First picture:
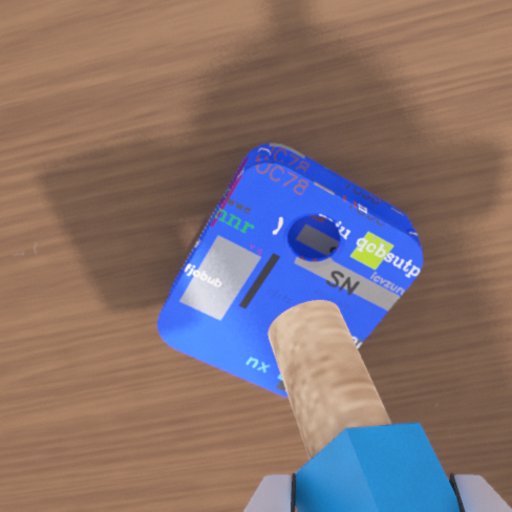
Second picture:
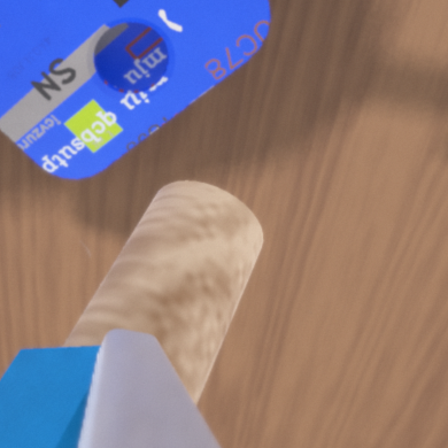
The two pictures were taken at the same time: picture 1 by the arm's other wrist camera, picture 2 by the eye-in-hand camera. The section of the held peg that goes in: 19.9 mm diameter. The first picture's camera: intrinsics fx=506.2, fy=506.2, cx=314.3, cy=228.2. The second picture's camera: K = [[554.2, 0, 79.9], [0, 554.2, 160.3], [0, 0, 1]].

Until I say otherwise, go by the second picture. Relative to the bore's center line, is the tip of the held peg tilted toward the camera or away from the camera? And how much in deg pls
toward, 13°
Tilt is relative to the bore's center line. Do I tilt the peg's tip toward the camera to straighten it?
No.
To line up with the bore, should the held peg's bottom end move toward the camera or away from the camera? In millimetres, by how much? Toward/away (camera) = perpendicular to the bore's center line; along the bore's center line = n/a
toward, 3 mm
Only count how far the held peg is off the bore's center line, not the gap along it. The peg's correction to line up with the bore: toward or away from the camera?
Toward
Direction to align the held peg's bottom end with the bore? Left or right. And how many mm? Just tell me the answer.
left, 16 mm
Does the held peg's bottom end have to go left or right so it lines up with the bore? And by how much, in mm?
left, 16 mm
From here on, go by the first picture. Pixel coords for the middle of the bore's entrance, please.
(313, 241)
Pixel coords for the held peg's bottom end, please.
(304, 324)
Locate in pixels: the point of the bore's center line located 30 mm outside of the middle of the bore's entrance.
(313, 282)
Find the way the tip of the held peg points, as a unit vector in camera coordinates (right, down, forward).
[-0.33, -0.69, 0.64]
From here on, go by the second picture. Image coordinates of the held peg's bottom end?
(205, 223)
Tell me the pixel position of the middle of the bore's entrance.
(130, 61)
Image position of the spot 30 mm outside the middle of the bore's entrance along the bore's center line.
(125, 104)
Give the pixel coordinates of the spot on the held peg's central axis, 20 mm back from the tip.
(158, 315)
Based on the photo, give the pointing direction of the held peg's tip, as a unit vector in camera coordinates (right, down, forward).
[0.49, -0.63, 0.60]
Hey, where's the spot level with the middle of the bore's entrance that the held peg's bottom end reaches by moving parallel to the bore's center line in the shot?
(186, 69)
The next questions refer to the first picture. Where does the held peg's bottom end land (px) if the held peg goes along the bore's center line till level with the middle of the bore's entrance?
(307, 205)
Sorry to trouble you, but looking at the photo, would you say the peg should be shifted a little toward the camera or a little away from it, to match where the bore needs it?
away
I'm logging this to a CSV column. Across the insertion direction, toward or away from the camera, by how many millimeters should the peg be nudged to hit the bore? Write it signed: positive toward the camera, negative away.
-16
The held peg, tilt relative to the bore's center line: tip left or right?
left
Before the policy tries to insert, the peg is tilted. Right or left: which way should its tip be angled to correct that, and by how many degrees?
Right, 20 degrees
